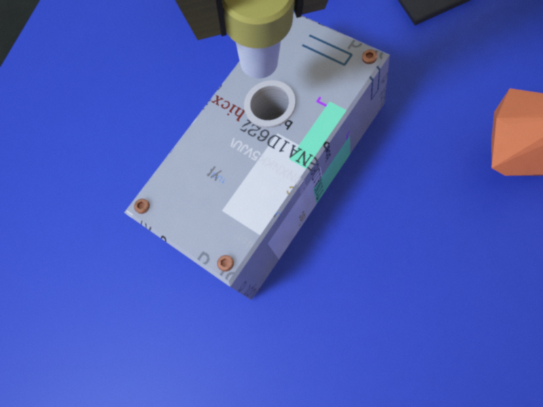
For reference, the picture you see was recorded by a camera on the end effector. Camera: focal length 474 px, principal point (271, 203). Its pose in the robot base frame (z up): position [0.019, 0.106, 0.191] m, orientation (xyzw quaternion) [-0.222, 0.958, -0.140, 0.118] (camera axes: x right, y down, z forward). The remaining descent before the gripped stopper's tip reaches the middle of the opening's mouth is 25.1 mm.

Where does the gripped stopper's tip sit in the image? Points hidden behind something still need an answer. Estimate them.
(259, 61)
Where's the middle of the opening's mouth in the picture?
(269, 102)
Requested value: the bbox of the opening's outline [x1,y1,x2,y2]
[250, 85, 288, 120]
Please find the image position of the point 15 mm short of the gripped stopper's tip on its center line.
(258, 33)
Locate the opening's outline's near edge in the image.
(274, 119)
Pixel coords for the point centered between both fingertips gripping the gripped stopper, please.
(256, 11)
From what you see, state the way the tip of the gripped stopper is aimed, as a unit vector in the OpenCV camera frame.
[-0.01, 0.25, 0.97]
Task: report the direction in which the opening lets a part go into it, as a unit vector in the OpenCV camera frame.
[0.16, 0.32, 0.93]
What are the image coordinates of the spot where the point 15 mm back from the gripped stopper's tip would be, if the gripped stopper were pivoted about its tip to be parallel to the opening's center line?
(249, 31)
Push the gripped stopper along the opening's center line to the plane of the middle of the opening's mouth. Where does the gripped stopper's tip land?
(271, 102)
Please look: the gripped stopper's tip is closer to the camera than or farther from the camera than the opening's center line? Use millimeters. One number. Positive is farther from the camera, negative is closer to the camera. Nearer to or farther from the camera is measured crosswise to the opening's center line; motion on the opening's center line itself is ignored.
0.0
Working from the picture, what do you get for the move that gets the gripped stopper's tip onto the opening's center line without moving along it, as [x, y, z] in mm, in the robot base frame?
[0.7, 0.6, 0.0]
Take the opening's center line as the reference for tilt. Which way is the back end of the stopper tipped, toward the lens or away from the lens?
Toward the lens
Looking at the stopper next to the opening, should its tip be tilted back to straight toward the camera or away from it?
Its tip should be tilted back toward the camera.
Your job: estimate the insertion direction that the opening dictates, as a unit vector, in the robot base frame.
[0.00, 0.00, -1.00]
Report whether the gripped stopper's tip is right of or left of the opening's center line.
Right
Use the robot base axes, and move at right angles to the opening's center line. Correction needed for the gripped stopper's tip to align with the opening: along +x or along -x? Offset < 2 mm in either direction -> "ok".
ok
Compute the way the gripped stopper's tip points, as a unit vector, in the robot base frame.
[0.19, 0.01, -0.98]
